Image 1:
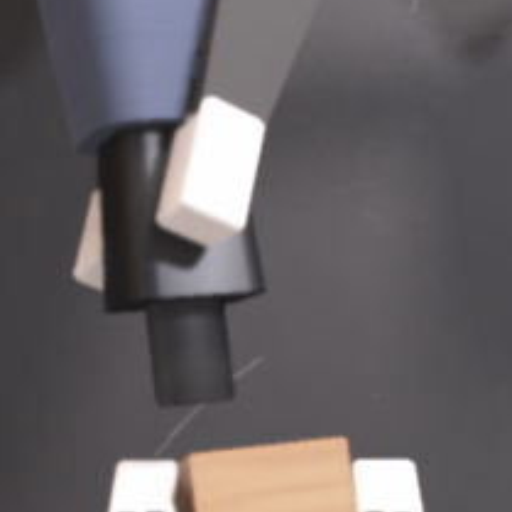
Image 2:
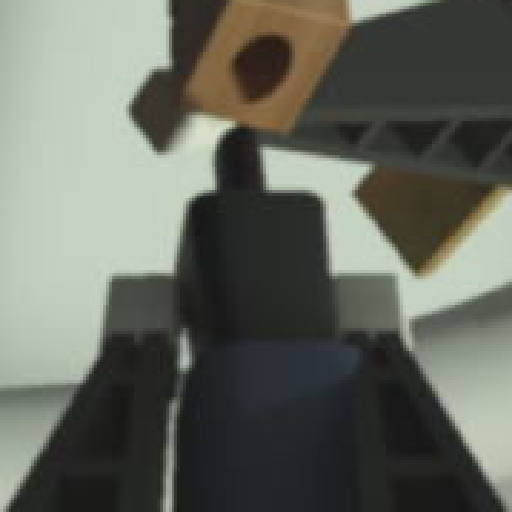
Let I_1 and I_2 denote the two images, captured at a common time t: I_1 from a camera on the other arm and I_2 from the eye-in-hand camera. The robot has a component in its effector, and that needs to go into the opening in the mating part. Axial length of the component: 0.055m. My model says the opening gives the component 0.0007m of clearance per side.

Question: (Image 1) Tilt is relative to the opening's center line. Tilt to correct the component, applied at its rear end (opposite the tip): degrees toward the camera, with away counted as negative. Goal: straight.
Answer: -3°

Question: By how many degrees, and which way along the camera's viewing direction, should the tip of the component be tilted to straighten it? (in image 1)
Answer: 3° toward the camera

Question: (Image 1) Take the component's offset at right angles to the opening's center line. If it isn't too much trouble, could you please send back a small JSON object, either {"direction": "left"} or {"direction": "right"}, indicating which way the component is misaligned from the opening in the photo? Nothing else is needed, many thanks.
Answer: {"direction": "left"}

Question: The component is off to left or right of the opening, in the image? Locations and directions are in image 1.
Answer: Left

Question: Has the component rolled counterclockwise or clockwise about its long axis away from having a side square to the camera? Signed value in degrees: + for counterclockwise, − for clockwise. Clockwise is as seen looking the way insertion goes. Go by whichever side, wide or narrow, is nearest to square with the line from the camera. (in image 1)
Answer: 21

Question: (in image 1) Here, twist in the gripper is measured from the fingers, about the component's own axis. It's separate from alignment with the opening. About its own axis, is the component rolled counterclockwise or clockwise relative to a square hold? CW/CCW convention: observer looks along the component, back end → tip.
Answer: Clockwise

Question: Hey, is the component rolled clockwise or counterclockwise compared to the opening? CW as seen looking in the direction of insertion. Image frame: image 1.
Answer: Counterclockwise

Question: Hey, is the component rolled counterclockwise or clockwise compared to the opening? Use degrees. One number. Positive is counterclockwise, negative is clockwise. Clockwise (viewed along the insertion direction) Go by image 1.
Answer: 13

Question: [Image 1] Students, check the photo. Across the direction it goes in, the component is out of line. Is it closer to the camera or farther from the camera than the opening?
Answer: Closer

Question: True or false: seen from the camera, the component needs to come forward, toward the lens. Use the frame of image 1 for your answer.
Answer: False

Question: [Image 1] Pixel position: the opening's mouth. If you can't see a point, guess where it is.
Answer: (258,449)

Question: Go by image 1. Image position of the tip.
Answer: (196,403)

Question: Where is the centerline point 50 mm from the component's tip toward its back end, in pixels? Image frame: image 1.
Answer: (151,14)

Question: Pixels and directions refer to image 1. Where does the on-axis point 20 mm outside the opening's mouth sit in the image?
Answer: (240,298)

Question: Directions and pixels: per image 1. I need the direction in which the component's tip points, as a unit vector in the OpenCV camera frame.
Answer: [0.11, 0.99, 0.07]

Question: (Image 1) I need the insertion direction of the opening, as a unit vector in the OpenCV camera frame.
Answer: [0.12, 0.99, 0.01]

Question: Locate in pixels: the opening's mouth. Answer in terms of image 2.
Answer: (259,69)

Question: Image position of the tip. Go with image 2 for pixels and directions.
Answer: (236,151)

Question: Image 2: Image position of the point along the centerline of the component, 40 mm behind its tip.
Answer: (274,441)

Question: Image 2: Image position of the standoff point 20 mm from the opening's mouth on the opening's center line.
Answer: (268,200)

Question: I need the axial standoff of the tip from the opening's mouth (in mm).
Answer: 6.9 mm

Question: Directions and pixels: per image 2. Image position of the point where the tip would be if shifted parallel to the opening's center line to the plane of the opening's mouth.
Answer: (233,108)

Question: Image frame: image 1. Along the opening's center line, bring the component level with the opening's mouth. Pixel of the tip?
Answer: (202,456)

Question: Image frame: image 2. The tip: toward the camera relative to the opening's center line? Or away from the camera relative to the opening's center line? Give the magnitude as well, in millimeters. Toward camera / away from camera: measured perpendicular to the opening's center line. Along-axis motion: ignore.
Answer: Away, 6.6 mm

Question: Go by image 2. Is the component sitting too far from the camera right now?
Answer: Yes
